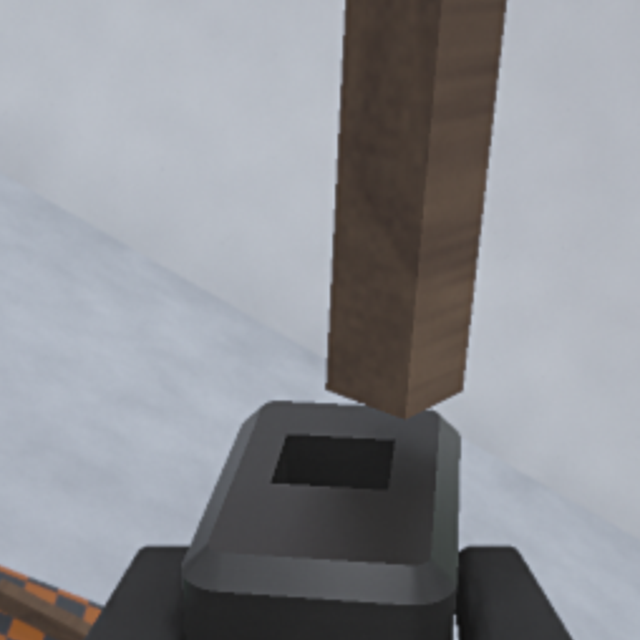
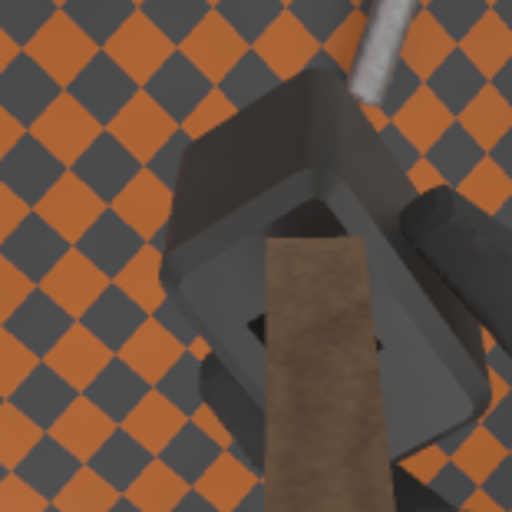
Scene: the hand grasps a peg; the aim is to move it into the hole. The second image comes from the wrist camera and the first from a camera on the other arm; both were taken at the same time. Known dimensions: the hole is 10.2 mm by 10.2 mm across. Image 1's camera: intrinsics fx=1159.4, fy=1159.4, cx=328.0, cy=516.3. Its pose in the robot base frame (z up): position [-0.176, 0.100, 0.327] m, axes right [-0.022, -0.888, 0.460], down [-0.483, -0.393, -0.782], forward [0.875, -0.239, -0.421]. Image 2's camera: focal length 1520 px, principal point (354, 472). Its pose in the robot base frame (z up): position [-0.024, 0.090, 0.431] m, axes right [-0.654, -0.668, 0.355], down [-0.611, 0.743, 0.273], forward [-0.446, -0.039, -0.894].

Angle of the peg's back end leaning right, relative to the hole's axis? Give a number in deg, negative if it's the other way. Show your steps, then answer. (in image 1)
Tip at (394, 390)
30 mm back along its center line: (422, 46)
If it were straight, that would be at (409, 45)
The difference has a component of 13.4 px right
At about 12.42 px/mm, that's 13.4 / 12.42 = 1.1 mm
Its back end leans asin(1.1 / 30) = 2° that way, so its tip points left
Answer: 2

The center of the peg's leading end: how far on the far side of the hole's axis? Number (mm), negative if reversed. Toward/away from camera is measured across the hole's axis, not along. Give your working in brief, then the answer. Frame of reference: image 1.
Image 1: tip at (394, 390), hole at (335, 460)
Image 2: tip at (315, 281), hole at (315, 335)
Let g be the gap along the axis, d the offset away from image 1's camera, and s the offset to the right in image 1
s ≈ 5.2 mm
In image 1 it looks 6.6 mm out along the axis: 0.9 g + 0.44 d - 0.01 s = 6.6
In image 2 it looks -5.3 mm out along the axis: 0.5 g - 0.68 d - 0.54 s = -5.3
Solving: g = 4.1 mm, d = 6.7 mm
Answer: 6.7

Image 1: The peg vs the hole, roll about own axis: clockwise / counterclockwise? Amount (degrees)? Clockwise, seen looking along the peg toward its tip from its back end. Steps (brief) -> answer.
Across its tip, its midline runs from (356, 377) to (434, 405)
Matched to the hole, that would run from (345, 386) to (443, 395)
So it's rolled about 33° clockwise
Answer: clockwise, 33°

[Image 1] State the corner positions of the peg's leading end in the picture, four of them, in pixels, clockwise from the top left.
(325, 390), (385, 365), (463, 391), (405, 419)

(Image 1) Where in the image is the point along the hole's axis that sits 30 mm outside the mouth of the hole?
(341, 112)

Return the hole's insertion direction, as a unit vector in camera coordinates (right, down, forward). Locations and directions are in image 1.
[-0.01, 0.88, 0.48]

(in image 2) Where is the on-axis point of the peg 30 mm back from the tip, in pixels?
(324, 451)

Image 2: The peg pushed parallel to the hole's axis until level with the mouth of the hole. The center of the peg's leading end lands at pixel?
(315, 261)

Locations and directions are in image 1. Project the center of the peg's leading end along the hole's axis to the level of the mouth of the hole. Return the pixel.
(392, 431)
